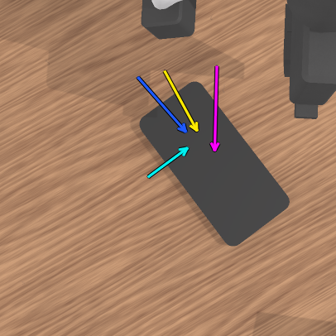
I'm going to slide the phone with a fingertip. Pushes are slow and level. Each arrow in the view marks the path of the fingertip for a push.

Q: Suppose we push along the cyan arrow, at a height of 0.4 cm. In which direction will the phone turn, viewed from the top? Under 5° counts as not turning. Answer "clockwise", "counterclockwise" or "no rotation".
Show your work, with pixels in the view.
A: The push goes from (148, 176) to (187, 148).
In the view, it goes mostly right.
The center of mass is at (213, 163).
The push's line passes above the center of mass.
Pushing right, above the center of mass, turns it clockwise.
Answer: clockwise
